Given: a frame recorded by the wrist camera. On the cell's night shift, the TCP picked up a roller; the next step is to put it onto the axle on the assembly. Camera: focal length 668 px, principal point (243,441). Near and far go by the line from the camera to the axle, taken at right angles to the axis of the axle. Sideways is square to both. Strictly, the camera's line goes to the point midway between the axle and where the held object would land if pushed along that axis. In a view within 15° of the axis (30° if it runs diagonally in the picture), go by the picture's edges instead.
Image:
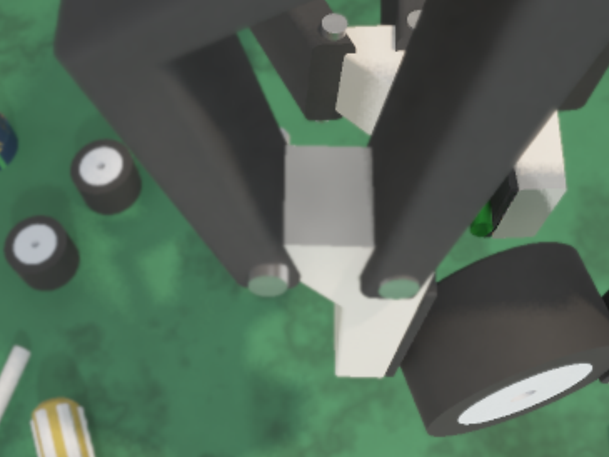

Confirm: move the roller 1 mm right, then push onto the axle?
No. Swing the roller's back end 18 degrees left and 8 degrees closer to the camera, pivoting on its leading end. Then make that move, and push it straight on.

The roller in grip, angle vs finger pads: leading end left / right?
Left

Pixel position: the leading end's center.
(478,298)

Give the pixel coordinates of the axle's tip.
(481,233)

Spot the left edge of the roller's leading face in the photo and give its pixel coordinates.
(388,338)

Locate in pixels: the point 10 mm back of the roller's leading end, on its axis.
(503,351)

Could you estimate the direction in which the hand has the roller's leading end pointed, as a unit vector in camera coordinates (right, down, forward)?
[-0.30, -0.91, 0.28]

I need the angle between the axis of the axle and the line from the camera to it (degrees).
57

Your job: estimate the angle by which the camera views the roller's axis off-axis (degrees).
70

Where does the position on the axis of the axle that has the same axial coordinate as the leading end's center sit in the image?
(487,297)

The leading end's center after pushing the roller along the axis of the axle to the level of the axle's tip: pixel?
(473,235)
